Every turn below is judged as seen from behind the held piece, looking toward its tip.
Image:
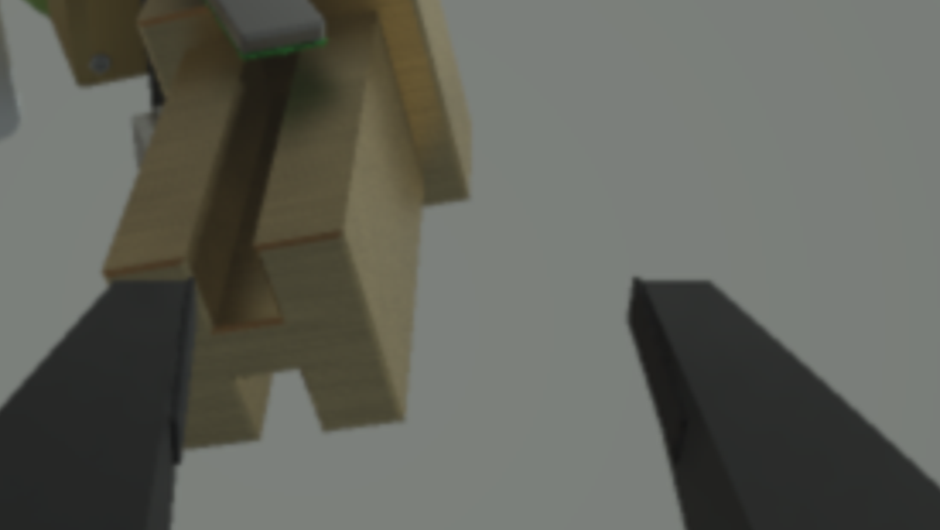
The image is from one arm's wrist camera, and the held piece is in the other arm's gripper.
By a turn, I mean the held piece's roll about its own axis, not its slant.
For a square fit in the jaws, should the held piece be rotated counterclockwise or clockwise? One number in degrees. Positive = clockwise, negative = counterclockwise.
-14.5
